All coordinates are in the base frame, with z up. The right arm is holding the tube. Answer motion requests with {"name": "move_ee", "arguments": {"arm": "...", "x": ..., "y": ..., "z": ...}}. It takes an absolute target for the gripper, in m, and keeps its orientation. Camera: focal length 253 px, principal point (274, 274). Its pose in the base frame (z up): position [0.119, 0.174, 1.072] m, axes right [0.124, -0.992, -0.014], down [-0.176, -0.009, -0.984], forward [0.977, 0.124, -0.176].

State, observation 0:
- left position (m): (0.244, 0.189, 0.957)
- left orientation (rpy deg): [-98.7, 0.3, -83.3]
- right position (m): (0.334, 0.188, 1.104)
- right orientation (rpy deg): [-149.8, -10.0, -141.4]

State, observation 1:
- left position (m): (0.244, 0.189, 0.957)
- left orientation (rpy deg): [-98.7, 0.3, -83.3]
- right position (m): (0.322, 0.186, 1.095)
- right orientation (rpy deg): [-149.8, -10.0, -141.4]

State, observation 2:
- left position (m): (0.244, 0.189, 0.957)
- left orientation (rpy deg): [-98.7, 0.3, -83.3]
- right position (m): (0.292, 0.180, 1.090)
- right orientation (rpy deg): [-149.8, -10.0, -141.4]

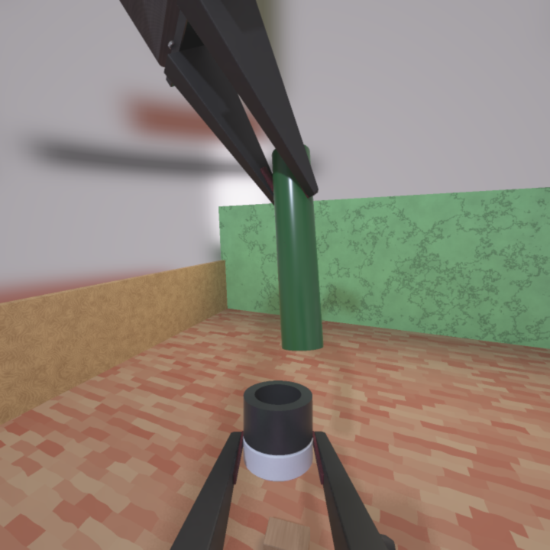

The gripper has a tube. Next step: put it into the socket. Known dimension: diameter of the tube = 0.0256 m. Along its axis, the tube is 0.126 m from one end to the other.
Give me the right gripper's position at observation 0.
(0.334, 0.188, 1.104)

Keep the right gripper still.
{"name": "move_ee", "arguments": {"arm": "right", "x": 0.292, "y": 0.180, "z": 1.090}}
